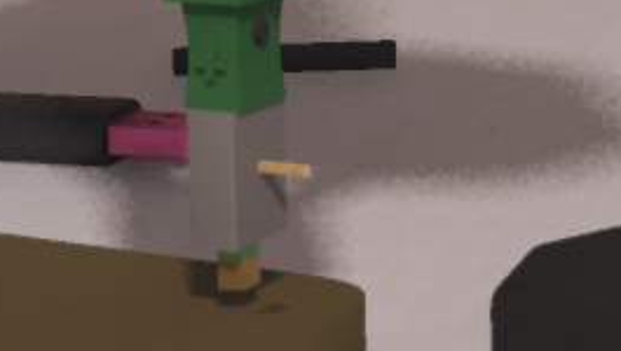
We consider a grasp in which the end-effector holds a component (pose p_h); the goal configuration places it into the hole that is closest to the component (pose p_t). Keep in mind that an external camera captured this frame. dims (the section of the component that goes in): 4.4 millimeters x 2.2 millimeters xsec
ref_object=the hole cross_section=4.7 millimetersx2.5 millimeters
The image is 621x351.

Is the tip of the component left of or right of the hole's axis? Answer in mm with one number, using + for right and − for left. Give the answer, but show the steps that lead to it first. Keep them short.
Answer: Tip at (241, 285), hole at (273, 306)
Gap along the axis ≈ 2.4 mm
Pushed straight in, it lands at (241, 310)
Its miss has a component of 31.6 px left
Scale that way ≈ 10.77 px/mm
Offset = 31.6 / 10.77 = 2.9 mm
=> -2.9
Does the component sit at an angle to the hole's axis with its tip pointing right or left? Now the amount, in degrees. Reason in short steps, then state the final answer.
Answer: Tip at (241, 285)
20 mm back along its center line: (235, 72)
If it were straight, that would be at (235, 72)
The difference has a component of 0.0 px right
At about 11.06 px/mm, that's 0.0 / 11.06 = 0.0 mm
Its top leans asin(0.0 / 20) = 0° that way
=> 0°
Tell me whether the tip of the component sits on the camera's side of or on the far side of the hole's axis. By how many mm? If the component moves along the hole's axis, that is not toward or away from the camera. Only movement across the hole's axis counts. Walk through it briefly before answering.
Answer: Tip at (241, 285), hole at (273, 306)
Gap along the axis ≈ 2.4 mm
Pushed straight in, it lands at (241, 310)
Its miss has a component of 2.5 px towards the camera
Scale that way ≈ 2.96 px/mm
Offset = 2.5 / 2.96 = 0.8 mm
=> camera's side, 0.8 mm
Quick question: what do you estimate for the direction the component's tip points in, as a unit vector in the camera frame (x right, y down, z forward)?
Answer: [0.03, 0.97, 0.23]
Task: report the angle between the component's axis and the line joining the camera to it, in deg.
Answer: 75°
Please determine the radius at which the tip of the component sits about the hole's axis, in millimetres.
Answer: 3.1 mm
